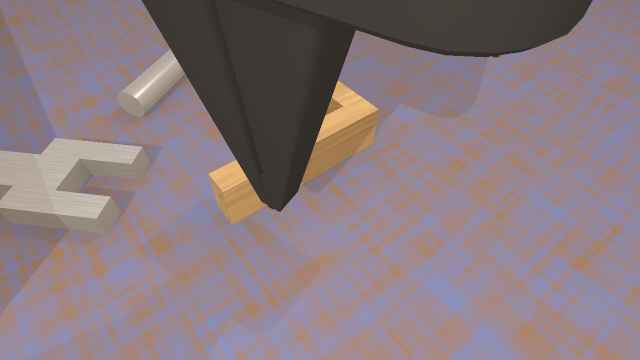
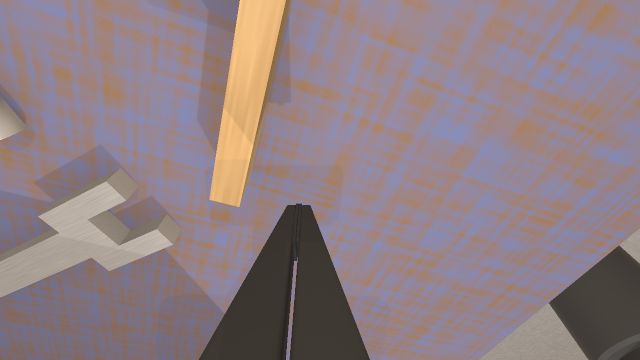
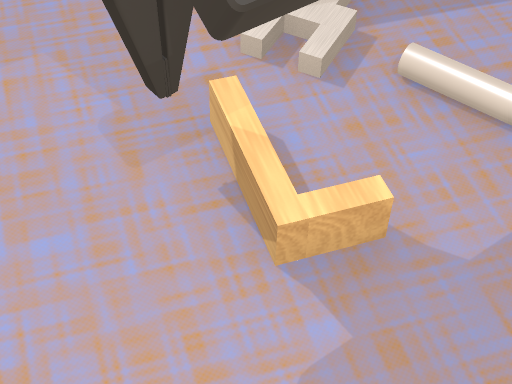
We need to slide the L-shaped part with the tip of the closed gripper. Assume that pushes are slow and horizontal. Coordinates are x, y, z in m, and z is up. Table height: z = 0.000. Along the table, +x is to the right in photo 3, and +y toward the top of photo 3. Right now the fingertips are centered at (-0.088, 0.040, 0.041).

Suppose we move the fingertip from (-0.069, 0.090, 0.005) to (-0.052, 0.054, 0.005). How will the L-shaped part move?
It slides along with almost no turn.
